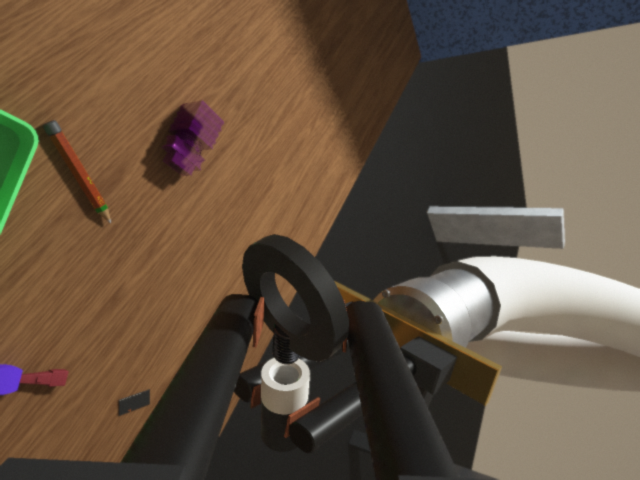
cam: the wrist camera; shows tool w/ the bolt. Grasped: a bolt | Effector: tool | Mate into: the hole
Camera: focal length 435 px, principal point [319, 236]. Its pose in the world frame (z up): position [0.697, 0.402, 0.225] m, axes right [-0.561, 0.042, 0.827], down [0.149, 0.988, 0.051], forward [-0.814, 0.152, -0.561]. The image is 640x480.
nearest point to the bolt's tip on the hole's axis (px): [287, 330]
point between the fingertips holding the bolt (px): [301, 311]
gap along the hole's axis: 20 mm
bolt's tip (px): [286, 352]

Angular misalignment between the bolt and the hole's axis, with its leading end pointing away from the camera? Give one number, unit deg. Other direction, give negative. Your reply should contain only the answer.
17

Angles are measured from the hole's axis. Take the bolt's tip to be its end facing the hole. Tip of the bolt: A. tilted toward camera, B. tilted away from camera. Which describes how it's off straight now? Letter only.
B

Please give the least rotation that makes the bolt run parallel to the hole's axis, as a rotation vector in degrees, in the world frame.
[11, -1, -13]

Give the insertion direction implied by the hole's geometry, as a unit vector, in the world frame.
[-0.19, 0.95, -0.26]
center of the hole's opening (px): [285, 372]

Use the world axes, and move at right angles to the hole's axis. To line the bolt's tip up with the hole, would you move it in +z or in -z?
-z
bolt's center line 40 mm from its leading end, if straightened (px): [291, 248]

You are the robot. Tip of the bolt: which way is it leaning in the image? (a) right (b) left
b

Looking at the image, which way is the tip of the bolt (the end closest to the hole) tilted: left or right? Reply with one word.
left
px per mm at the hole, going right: 2.6
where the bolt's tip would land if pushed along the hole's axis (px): [284, 395]

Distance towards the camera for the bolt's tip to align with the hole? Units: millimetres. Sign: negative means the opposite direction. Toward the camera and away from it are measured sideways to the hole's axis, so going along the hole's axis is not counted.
-12
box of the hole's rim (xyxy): [272, 363, 299, 382]

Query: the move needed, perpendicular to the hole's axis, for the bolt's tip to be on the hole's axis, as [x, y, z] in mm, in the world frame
[-9.0, -3.5, -6.5]
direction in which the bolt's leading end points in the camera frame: [-0.10, 0.73, 0.68]
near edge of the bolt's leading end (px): [286, 364]
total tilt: 17 degrees
